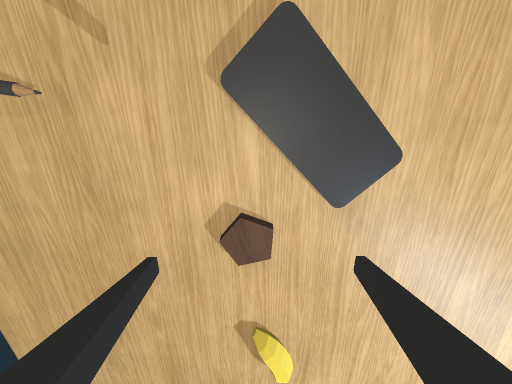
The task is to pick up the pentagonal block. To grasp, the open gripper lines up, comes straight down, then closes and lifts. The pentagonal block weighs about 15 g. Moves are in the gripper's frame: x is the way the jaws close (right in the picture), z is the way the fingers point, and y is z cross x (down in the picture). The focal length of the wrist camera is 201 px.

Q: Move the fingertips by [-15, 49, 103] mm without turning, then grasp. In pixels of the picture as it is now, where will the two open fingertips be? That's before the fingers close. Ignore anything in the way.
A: [197, 237] and [287, 237]

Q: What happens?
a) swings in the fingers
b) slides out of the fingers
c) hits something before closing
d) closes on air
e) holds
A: e

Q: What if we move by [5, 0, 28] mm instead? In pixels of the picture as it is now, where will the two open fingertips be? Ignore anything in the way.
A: [187, 233] and [341, 232]

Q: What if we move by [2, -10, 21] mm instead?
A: [175, 224] and [343, 223]

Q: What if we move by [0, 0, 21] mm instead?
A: [174, 239] and [337, 239]
